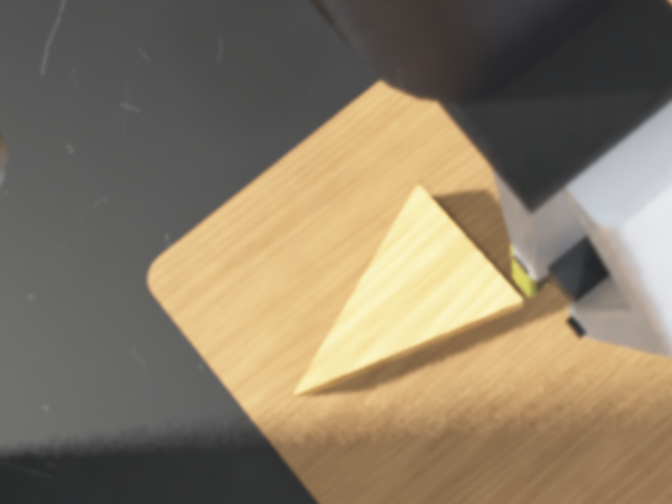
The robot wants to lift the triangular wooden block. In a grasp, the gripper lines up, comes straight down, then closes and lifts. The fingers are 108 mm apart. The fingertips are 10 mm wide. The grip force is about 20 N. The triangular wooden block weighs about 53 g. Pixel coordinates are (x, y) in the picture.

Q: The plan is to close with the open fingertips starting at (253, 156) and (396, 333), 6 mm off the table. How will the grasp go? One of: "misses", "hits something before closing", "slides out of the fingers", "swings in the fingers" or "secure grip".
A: hits something before closing
